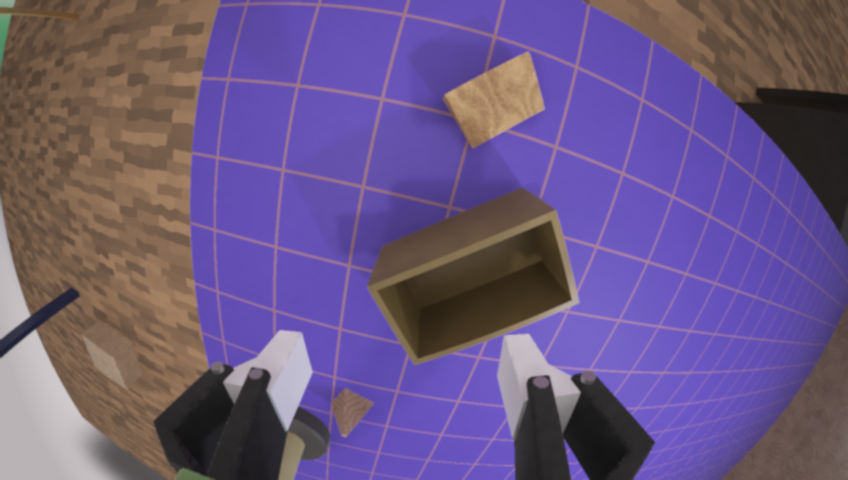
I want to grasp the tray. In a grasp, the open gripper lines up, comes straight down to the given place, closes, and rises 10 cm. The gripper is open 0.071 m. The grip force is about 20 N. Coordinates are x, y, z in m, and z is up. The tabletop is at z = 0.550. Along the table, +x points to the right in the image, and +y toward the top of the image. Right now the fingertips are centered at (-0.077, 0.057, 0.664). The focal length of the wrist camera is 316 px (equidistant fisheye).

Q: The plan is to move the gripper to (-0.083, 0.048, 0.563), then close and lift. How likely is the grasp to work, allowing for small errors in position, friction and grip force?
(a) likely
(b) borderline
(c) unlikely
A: a
